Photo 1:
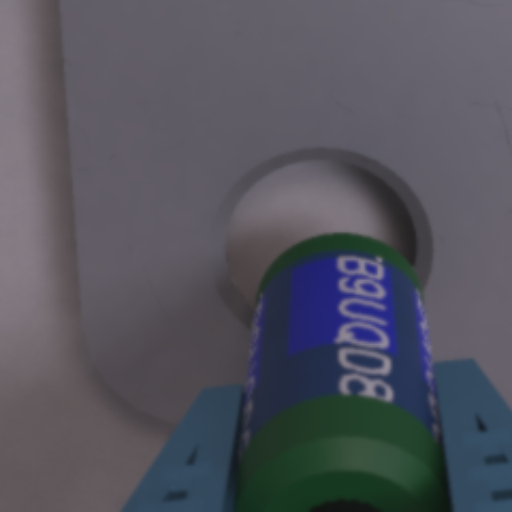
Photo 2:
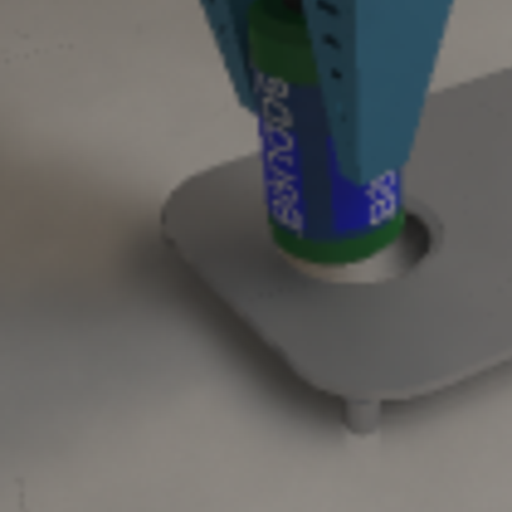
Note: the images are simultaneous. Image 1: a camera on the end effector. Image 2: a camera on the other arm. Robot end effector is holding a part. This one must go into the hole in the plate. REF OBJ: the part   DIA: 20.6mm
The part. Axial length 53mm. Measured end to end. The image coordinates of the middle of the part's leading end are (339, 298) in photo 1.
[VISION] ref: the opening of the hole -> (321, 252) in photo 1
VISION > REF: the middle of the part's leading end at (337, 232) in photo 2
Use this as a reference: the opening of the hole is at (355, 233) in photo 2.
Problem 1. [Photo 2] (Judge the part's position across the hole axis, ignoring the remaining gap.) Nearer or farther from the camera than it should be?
nearer

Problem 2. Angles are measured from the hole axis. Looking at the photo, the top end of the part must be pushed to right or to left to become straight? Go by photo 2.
right

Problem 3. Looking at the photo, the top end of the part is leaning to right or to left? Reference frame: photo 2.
left
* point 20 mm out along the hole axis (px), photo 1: (316, 336)
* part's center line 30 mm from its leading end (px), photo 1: (341, 461)
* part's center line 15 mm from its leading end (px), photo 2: (331, 151)
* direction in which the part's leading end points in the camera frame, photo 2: [0.03, 0.76, 0.65]
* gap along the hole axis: 3.3 mm
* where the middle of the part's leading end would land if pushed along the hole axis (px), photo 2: (338, 249)
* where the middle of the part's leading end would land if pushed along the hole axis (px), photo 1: (340, 285)
